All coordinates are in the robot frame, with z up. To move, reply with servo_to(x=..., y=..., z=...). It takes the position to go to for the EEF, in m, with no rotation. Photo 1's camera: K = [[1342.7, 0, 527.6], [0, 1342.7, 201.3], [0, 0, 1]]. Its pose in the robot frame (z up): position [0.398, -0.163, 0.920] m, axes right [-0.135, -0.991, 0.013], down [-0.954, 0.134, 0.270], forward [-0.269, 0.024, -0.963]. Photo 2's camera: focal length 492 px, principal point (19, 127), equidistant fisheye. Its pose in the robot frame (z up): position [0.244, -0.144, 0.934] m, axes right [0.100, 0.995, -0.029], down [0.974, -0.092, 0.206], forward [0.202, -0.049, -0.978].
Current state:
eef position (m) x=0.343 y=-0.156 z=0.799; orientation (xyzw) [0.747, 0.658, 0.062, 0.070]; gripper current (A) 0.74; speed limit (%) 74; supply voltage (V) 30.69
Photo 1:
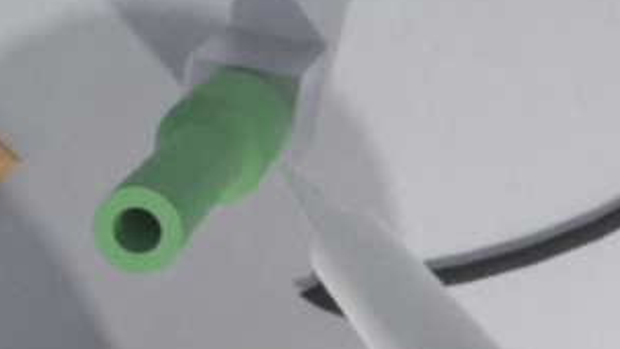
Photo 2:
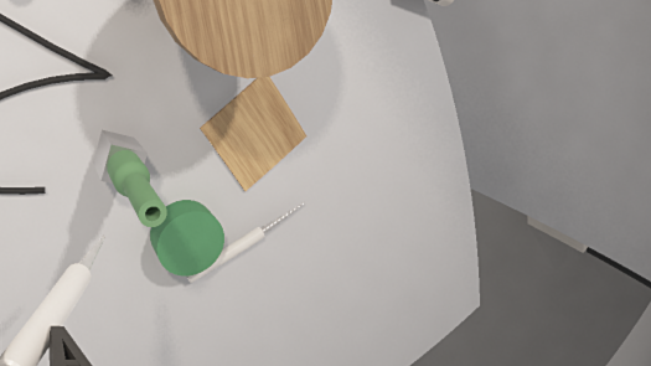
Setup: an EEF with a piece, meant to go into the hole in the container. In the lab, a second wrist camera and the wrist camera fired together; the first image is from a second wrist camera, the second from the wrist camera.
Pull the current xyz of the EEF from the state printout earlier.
x=0.343 y=-0.156 z=0.799

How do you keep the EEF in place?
servo_to(x=0.343, y=-0.156, z=0.799)

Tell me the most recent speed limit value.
74%
